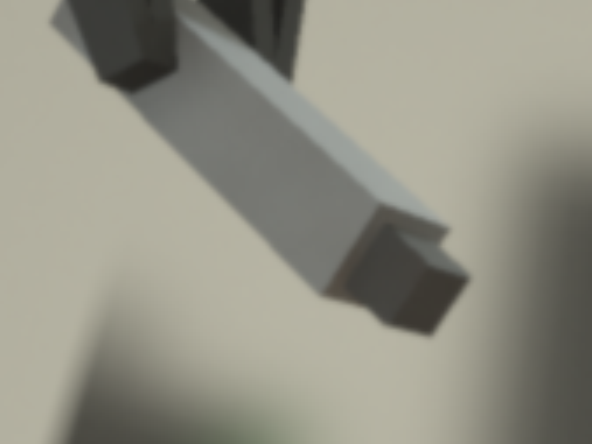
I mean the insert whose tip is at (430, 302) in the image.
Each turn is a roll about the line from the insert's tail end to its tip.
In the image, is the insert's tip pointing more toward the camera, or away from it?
Toward

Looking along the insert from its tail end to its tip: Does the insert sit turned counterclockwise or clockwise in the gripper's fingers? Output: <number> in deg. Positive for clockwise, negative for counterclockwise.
-2.6
